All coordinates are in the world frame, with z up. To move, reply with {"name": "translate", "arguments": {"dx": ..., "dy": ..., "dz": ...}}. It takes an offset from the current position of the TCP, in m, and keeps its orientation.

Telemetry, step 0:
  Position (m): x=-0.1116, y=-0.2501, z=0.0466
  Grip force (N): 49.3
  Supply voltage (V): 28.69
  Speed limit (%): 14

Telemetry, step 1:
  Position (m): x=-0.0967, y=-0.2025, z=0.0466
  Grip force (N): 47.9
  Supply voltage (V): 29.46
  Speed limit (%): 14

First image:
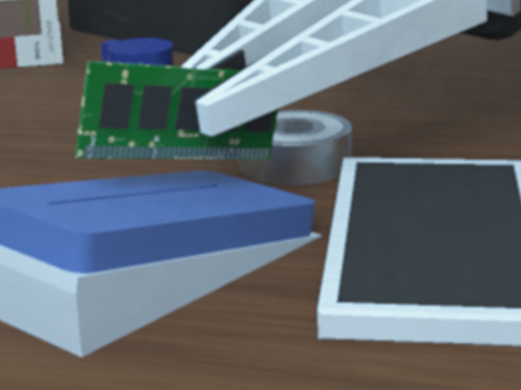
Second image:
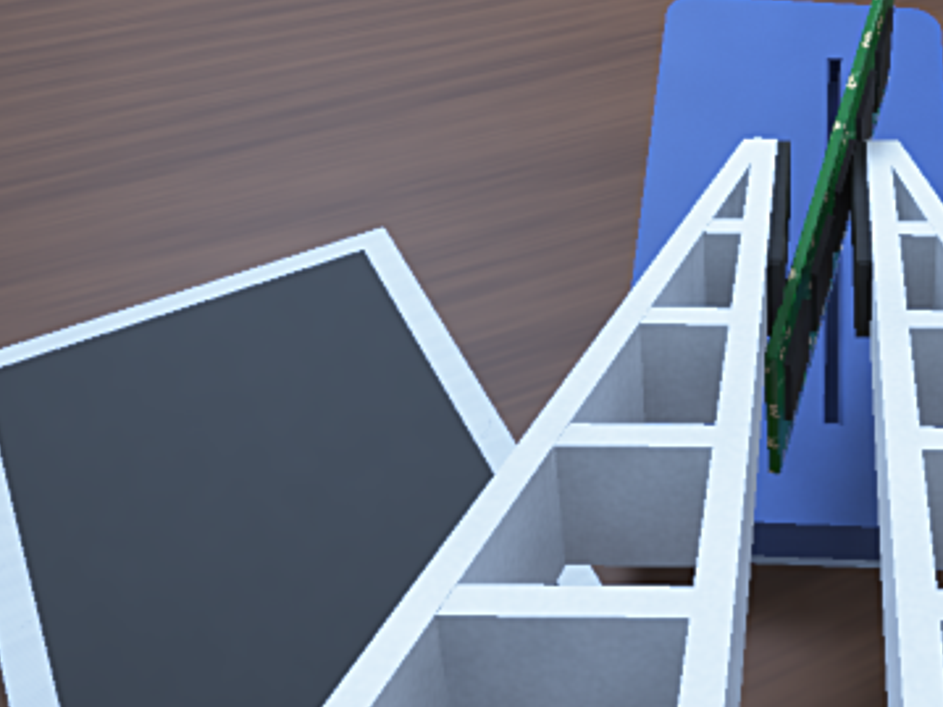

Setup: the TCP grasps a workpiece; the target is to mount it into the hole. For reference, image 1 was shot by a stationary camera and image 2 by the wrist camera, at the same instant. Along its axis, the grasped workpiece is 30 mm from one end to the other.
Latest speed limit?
14%
